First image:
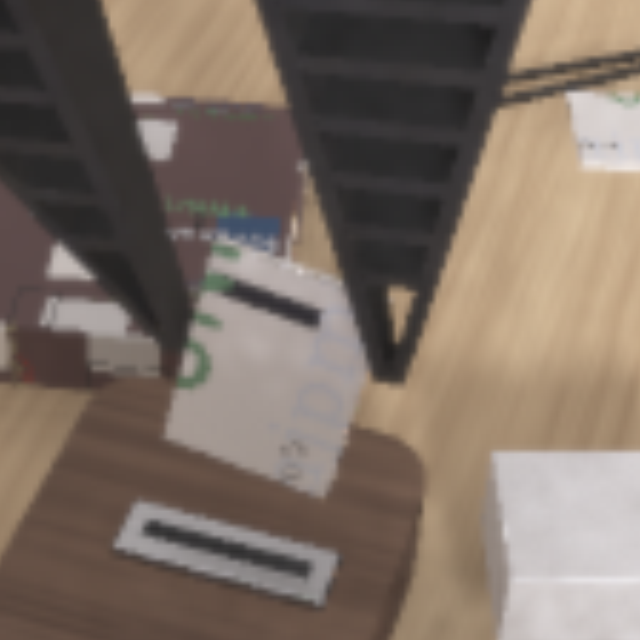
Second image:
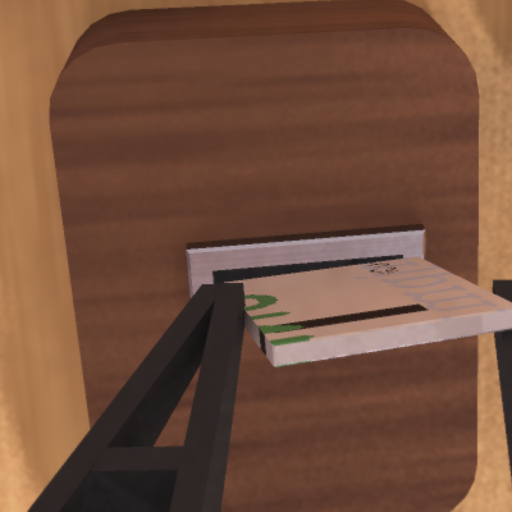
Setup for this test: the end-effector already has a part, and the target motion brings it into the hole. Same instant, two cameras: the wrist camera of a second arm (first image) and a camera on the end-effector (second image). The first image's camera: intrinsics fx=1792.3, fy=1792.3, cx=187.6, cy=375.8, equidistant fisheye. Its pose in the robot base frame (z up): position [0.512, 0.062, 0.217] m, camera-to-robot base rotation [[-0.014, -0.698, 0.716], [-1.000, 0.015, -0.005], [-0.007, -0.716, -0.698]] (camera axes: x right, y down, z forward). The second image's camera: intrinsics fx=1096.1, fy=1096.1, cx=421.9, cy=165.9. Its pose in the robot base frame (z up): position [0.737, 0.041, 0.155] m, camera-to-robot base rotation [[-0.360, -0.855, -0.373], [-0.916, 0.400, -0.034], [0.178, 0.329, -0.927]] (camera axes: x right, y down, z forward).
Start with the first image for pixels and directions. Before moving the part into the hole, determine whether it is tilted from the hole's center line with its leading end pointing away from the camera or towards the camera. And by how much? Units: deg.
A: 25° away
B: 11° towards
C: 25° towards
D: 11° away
B
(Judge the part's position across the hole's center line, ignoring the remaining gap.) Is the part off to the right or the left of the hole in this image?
The right
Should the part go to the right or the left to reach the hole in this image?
The left
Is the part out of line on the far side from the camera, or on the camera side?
On the far side from the camera, 5 mm.
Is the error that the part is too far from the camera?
Yes
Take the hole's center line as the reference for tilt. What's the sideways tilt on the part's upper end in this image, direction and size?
Right, 12°
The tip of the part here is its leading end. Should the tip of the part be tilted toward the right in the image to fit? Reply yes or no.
yes
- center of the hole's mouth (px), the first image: [226, 548]
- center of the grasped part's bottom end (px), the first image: [245, 465]
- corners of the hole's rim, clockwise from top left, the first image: [147, 518], [314, 562], [308, 579], [139, 534]
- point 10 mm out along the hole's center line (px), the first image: [227, 501]
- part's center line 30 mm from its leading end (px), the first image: [299, 282]
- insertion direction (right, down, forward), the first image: [0.01, 0.72, 0.70]
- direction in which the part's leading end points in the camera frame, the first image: [-0.21, 0.81, 0.54]
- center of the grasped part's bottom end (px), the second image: [323, 277]
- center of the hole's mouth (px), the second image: [309, 273]
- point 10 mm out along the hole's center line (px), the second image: [316, 307]
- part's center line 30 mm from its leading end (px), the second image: [395, 331]
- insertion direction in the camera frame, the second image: [-0.18, -0.33, 0.93]
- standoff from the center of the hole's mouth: 12 mm
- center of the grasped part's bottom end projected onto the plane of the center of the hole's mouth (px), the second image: [314, 237]
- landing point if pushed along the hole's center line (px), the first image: [244, 524]
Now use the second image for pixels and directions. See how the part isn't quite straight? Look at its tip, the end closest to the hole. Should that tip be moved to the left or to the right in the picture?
Right
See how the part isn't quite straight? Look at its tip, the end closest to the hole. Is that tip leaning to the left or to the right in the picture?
Left
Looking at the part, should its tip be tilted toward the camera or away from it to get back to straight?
toward
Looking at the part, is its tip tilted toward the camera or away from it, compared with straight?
away
